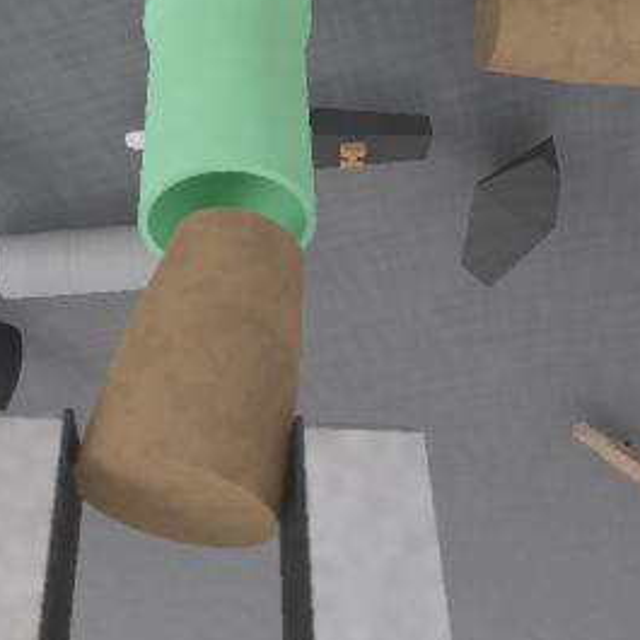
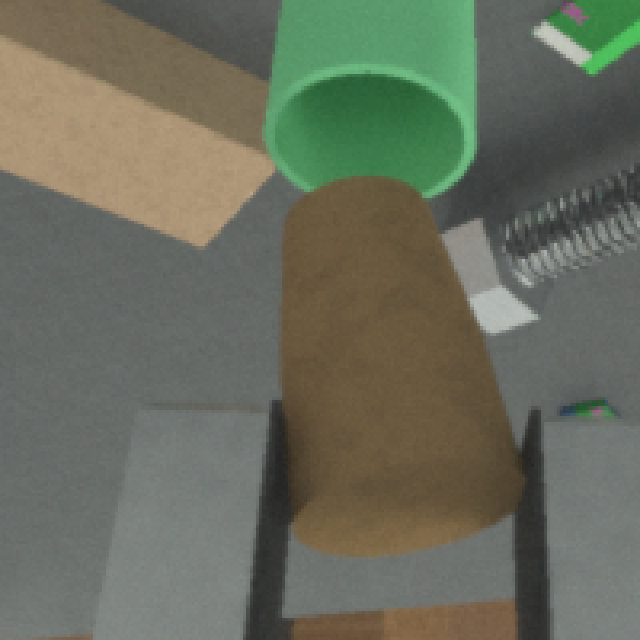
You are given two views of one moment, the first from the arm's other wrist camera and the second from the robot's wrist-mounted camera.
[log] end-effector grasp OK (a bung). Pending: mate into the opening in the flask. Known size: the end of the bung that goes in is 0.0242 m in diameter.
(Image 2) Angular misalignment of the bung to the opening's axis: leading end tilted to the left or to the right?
Left

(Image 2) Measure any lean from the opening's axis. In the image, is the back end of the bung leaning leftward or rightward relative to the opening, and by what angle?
Rightward, 12°

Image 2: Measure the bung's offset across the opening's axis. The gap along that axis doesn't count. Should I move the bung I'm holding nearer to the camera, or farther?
I should move it nearer.

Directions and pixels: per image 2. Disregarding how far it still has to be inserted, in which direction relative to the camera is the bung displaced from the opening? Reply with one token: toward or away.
away

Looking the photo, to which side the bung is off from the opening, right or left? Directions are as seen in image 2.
Left

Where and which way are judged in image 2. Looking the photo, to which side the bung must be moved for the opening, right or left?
Right

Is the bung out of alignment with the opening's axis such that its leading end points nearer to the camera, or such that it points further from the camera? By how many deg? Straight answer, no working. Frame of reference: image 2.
Further, 1°
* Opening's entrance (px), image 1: [226, 225]
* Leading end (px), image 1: [238, 251]
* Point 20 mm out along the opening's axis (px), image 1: [226, 334]
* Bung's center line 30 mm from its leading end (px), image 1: [189, 436]
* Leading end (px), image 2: [356, 224]
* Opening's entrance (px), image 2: [369, 142]
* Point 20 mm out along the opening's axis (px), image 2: [361, 269]
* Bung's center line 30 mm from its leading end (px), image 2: [397, 434]
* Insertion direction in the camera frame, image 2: [0.04, -0.83, 0.56]
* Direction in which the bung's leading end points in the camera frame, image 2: [-0.17, -0.82, 0.55]
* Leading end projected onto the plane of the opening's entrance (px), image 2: [360, 169]
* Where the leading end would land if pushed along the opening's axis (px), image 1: [237, 202]
